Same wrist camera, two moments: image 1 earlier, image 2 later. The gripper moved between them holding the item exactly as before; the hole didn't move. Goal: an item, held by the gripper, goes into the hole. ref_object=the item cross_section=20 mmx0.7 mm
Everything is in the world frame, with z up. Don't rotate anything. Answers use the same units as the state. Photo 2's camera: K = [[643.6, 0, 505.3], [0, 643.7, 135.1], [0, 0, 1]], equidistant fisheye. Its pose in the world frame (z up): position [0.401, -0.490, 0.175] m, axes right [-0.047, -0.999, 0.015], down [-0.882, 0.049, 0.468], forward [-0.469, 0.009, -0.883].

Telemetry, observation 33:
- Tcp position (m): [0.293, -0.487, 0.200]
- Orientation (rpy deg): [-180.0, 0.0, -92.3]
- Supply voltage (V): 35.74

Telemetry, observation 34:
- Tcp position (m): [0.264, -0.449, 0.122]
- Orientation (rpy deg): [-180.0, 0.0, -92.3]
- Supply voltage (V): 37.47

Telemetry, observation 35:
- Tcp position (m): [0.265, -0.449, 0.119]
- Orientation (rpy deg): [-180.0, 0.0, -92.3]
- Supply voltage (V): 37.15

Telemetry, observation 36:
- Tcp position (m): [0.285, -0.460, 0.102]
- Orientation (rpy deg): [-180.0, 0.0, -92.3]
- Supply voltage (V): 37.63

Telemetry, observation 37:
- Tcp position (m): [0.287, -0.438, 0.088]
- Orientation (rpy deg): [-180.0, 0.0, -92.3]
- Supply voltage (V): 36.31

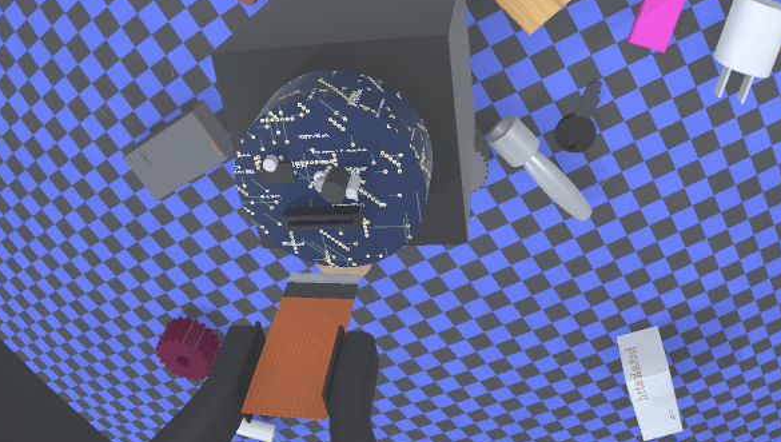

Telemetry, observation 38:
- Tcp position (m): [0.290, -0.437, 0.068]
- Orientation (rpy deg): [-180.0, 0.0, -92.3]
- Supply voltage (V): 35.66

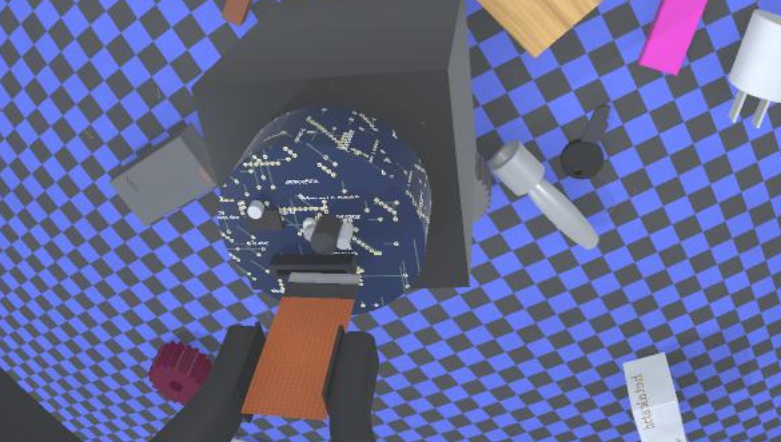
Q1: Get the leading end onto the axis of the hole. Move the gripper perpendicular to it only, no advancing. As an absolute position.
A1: [0.288, -0.432, 0.068]
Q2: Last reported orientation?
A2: [-180.0, 0.0, -92.3]
